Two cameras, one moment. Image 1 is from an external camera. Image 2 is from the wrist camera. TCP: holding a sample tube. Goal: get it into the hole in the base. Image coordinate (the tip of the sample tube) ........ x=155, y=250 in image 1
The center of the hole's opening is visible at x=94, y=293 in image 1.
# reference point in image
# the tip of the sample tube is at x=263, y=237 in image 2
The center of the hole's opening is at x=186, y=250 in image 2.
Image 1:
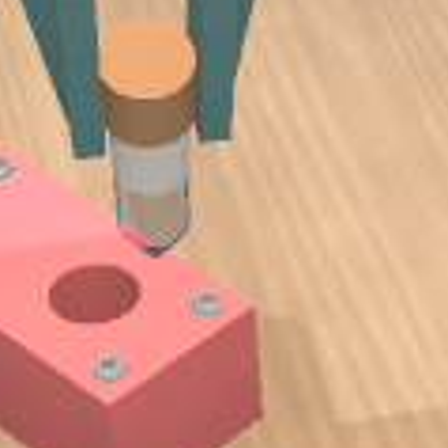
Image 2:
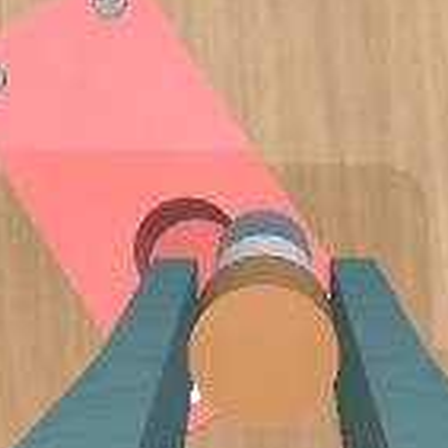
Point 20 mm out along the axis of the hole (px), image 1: x=81, y=201
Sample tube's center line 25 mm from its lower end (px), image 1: x=151, y=169
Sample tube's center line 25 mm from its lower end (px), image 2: x=263, y=281
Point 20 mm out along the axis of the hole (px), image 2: x=176, y=233
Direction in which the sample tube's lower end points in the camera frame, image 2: [0.00, 0.00, 1.00]
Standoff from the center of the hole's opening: 6.4 mm
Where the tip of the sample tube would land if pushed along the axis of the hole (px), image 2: x=264, y=242
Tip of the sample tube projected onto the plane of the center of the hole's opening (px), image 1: x=158, y=279
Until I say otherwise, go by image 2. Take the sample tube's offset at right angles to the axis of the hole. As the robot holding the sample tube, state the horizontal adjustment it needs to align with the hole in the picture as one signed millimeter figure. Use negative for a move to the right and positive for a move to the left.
+11.1 mm
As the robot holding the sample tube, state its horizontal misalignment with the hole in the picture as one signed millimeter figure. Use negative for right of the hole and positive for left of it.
-11.1 mm
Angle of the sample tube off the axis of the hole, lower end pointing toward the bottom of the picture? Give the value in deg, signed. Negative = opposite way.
-19
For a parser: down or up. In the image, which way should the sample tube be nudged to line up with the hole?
down
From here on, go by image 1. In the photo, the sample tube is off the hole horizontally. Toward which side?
The right side
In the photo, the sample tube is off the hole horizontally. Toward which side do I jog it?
The left side
